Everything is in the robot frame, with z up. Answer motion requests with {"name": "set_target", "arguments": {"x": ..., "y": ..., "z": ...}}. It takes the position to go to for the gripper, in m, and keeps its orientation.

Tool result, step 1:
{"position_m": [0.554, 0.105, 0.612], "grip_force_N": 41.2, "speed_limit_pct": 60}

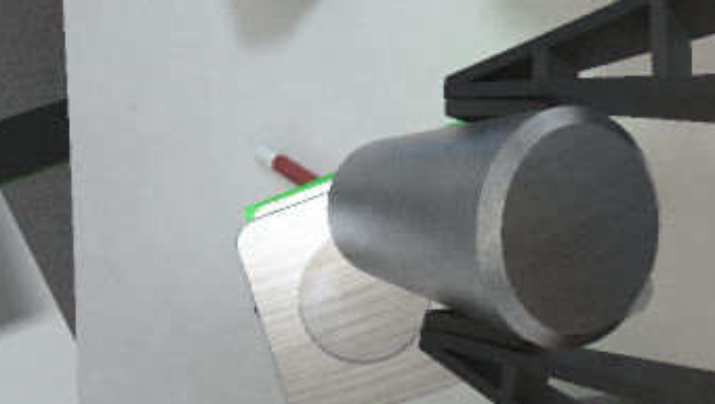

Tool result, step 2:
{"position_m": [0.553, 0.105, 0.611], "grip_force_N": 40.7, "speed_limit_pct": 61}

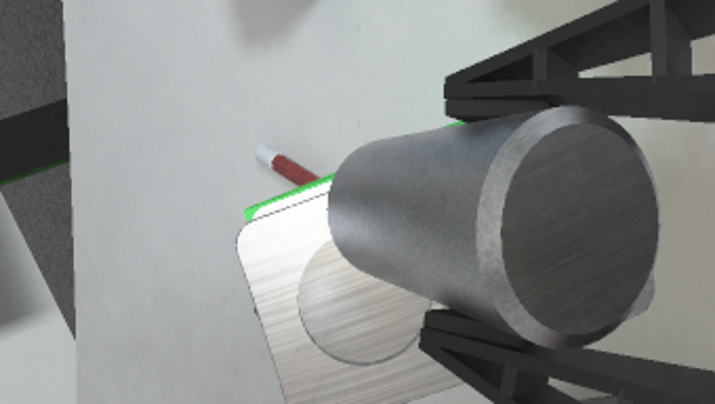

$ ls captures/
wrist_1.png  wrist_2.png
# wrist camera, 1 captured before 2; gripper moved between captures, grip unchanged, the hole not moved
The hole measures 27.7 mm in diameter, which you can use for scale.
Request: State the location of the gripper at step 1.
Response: [0.554, 0.105, 0.612]
